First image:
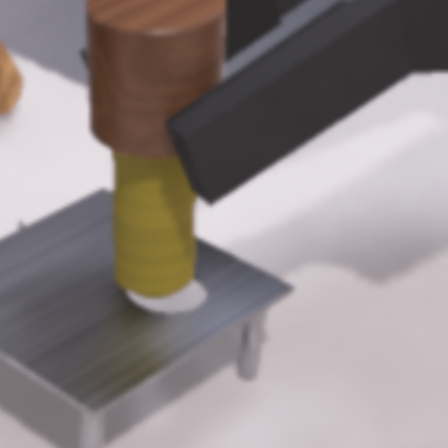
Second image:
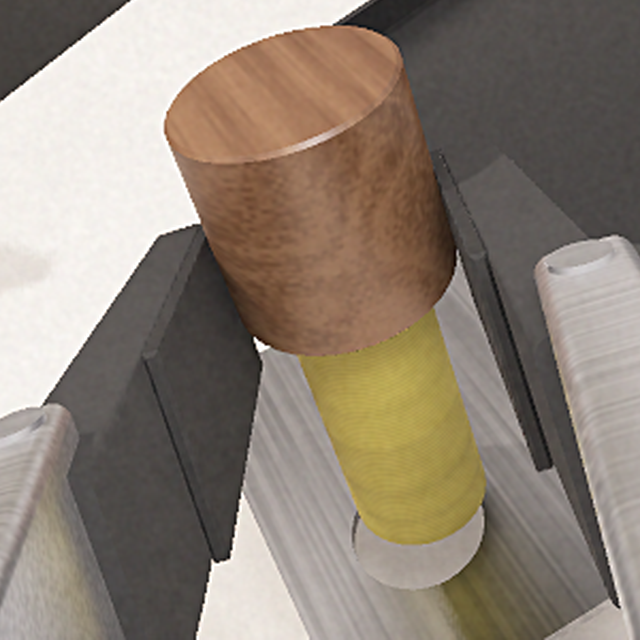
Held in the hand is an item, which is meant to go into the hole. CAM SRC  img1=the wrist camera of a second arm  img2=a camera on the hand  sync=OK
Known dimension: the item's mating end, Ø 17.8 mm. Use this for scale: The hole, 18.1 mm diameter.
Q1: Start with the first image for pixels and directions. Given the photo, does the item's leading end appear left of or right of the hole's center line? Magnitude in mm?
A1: 3.1 mm left
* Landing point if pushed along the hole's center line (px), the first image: (153, 287)
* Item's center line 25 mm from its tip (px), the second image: (375, 360)
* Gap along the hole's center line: 1.9 mm
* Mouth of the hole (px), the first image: (167, 288)
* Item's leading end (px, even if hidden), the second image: (423, 496)
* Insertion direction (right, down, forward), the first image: [-0.01, 0.78, 0.63]
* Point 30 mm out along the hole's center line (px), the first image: (178, 171)
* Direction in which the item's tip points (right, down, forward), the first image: [0.06, 0.76, 0.64]
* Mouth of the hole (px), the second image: (416, 525)
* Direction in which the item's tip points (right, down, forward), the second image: [0.29, 0.85, 0.43]
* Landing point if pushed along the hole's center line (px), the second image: (426, 505)
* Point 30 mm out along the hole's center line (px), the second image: (356, 374)
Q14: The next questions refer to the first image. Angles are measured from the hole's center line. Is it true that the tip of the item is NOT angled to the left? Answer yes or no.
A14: yes
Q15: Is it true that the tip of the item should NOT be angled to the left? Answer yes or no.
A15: no
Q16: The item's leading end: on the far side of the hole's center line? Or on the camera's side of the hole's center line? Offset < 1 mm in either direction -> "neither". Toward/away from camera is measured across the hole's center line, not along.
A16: neither
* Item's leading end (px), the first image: (154, 280)
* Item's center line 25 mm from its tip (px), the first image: (154, 183)
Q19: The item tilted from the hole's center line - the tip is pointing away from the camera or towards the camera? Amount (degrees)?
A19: 1° away
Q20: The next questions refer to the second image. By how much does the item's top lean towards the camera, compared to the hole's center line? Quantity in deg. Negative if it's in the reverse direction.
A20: -4
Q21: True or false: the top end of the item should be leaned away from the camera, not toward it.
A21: False
